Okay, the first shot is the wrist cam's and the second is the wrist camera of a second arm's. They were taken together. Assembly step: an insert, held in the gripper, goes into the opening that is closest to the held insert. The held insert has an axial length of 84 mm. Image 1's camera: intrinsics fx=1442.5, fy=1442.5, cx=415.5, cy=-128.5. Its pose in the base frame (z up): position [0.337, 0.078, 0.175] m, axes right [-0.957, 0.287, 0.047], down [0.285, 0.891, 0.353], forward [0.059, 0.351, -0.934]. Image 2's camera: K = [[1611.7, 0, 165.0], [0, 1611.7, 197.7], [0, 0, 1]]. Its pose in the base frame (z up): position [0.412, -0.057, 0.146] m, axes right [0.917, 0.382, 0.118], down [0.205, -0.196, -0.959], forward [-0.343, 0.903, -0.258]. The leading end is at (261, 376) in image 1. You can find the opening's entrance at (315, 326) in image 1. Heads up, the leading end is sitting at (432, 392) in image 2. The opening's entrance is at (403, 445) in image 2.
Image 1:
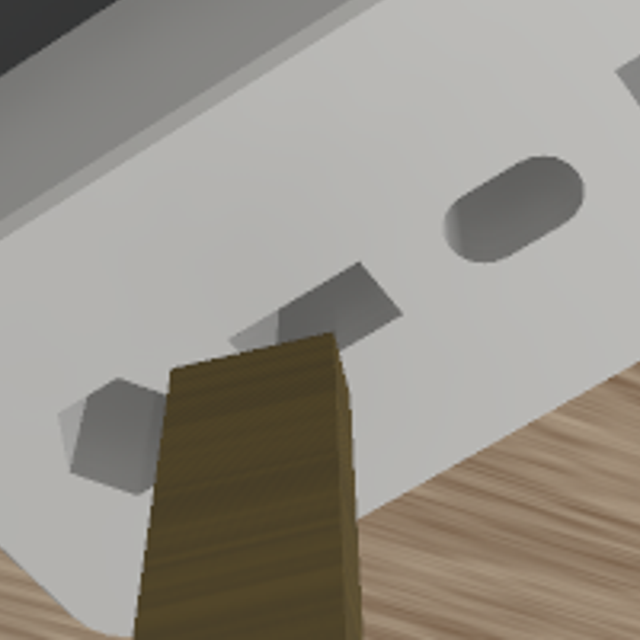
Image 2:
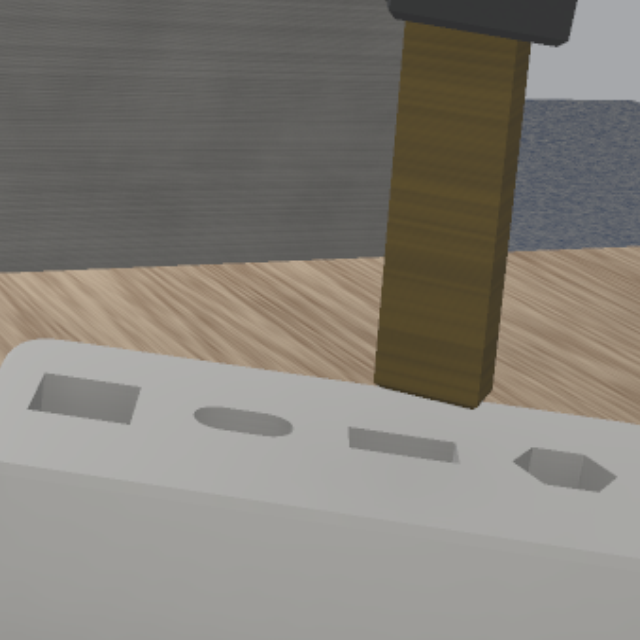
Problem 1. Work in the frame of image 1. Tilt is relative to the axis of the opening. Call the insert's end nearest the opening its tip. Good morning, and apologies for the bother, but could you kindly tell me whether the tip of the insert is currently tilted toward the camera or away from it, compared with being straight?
Away

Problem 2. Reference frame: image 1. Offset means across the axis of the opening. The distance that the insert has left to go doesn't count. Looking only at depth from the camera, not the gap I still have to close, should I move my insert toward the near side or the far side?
Toward the far side.

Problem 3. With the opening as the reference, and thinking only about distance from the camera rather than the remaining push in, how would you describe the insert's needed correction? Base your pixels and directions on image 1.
Further from the camera

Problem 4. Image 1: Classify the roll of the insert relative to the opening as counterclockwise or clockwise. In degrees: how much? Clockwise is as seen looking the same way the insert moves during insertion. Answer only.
Clockwise, 22°
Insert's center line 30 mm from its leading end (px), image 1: (251, 616)
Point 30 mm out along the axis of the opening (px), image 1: (309, 557)
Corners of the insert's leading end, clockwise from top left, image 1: (183, 368), (326, 336), (338, 383), (197, 415)
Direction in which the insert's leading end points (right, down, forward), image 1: [-0.08, -0.27, 0.96]
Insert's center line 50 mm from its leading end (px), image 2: (465, 58)
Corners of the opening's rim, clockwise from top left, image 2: (348, 426), (455, 442), (460, 464), (349, 447)
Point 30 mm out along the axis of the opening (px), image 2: (435, 257)
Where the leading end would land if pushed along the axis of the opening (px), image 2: (420, 461)
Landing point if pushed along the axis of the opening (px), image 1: (267, 302)

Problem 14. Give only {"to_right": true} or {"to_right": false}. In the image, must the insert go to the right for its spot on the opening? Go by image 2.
{"to_right": false}
